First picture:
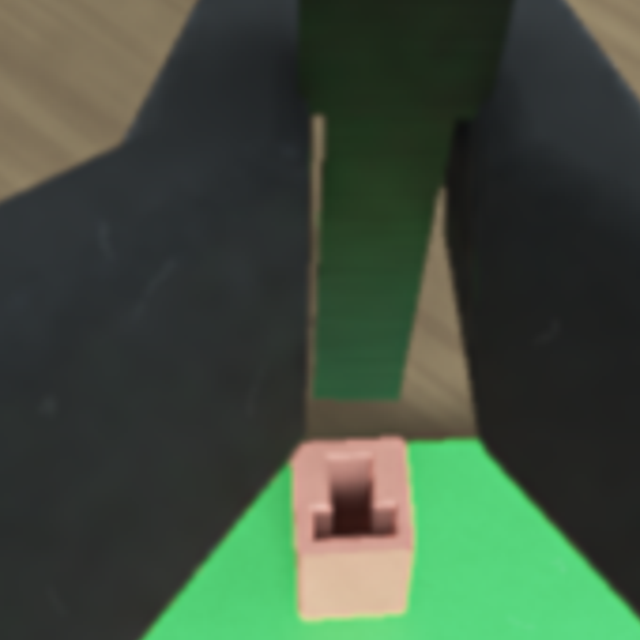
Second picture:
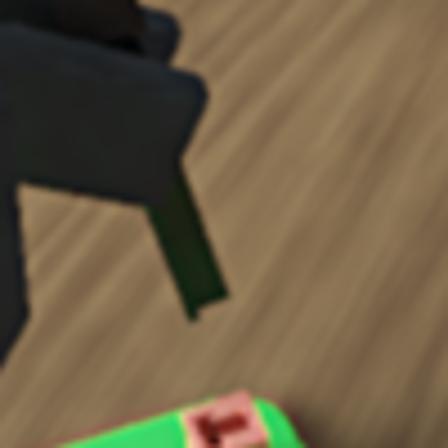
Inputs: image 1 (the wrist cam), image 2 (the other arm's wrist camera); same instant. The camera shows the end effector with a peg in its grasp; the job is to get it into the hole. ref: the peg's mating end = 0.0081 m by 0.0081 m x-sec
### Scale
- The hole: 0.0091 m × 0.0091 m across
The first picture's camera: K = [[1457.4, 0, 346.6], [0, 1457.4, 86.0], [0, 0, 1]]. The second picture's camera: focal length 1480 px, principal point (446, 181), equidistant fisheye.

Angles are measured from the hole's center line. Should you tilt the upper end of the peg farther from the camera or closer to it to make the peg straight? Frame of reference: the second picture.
farther

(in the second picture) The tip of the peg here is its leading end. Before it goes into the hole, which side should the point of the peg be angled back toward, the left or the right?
It should be angled back toward the left.

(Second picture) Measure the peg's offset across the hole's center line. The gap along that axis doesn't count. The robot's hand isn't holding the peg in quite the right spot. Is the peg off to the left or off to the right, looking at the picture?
It's off to the right.

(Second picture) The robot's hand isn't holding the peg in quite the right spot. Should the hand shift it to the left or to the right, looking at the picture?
It should shift it to the left.
